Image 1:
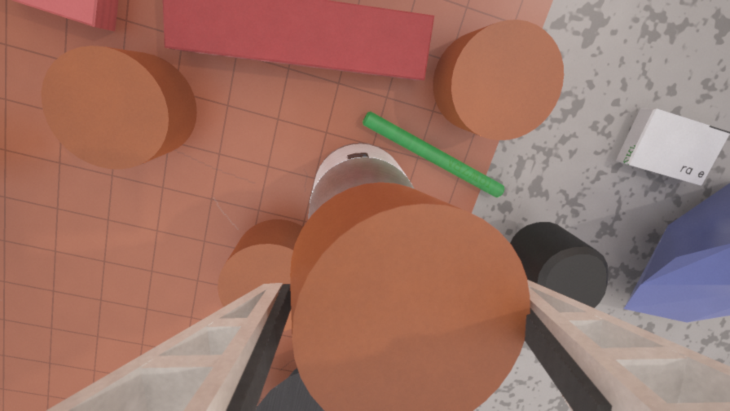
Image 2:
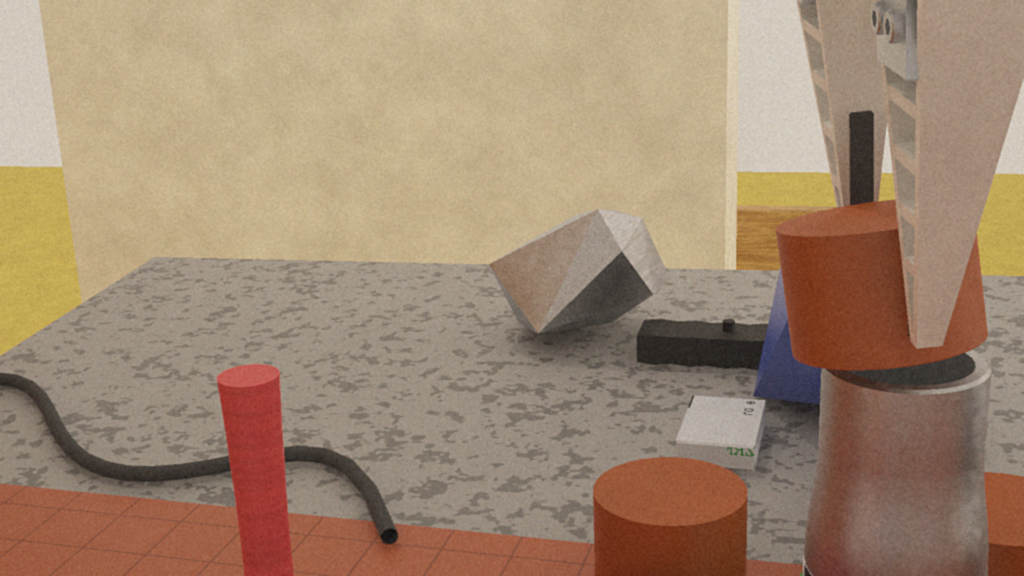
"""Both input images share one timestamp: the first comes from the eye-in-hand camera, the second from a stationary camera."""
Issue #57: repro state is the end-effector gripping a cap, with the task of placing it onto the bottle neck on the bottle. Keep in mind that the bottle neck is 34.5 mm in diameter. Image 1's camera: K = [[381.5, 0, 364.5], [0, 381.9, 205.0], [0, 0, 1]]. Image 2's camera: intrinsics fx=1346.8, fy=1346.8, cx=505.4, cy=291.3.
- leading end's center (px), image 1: (378, 268)
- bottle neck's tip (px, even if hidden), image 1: (376, 274)
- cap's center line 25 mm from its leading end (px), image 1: (413, 318)
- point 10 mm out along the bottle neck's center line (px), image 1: (380, 297)
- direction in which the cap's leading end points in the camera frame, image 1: [-0.20, -0.18, 0.96]
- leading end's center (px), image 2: (888, 344)
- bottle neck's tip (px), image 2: (905, 360)
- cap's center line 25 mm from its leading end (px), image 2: (874, 228)
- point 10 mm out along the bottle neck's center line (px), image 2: (907, 315)
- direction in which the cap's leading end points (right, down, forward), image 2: [0.17, 0.97, 0.17]
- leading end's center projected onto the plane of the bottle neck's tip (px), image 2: (887, 361)
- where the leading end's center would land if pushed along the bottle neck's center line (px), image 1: (376, 261)

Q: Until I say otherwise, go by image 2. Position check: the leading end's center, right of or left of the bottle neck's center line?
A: left

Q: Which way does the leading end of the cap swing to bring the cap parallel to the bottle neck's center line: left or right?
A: left

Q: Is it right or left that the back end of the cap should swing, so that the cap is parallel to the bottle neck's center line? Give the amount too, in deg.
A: right, 9°

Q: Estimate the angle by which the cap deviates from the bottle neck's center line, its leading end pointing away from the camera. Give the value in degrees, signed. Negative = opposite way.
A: -5

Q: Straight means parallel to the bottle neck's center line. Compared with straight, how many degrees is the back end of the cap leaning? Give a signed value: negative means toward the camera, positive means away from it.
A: +5°
